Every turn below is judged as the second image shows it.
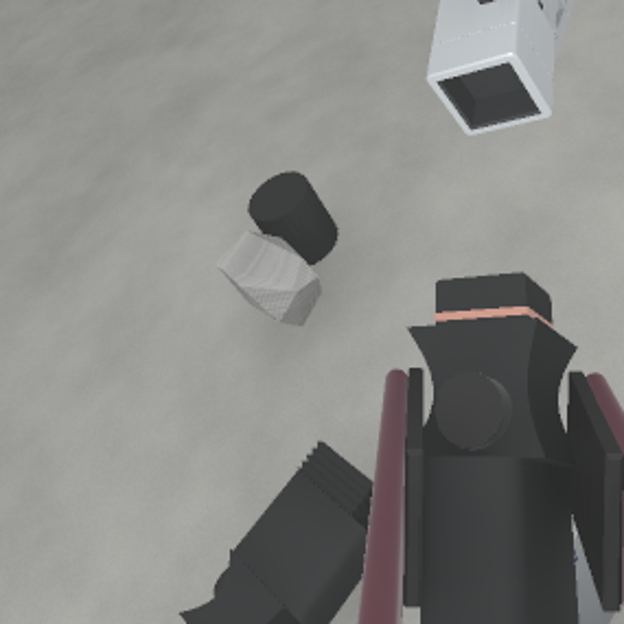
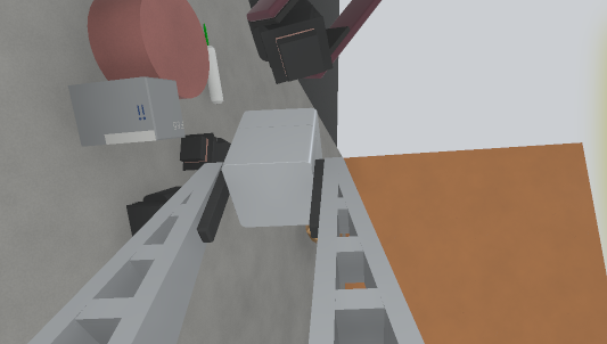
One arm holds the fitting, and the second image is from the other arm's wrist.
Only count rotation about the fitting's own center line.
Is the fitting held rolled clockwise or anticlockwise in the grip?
clockwise

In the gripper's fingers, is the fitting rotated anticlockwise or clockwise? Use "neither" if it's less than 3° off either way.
clockwise
